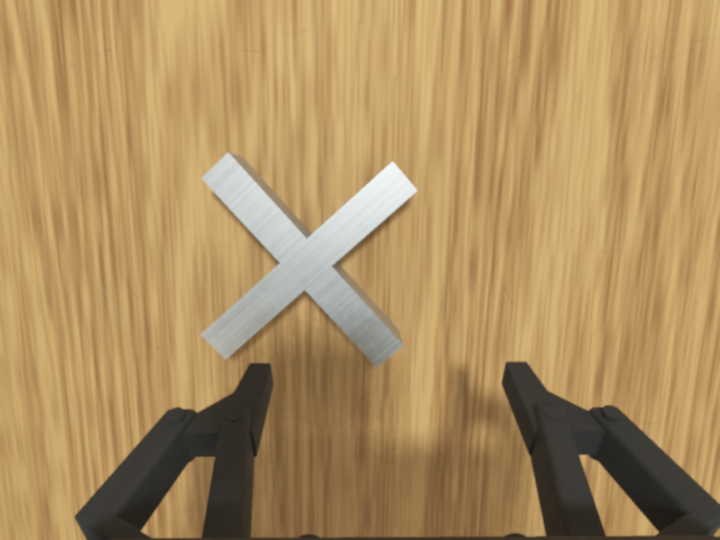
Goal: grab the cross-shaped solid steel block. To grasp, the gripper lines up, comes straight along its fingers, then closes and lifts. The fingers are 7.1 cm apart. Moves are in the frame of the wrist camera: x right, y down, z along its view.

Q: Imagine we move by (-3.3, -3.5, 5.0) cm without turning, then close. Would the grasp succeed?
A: Yes

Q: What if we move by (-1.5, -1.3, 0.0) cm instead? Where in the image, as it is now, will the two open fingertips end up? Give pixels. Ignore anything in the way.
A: (221, 333) and (452, 331)

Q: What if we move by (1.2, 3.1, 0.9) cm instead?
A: (315, 463) and (532, 462)

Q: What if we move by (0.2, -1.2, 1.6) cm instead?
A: (286, 328) and (493, 327)

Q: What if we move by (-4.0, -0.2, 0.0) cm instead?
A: (143, 368) and (374, 366)

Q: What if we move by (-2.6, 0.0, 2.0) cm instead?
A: (210, 360) and (411, 359)

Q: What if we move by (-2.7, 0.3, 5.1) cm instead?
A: (232, 353) and (400, 353)
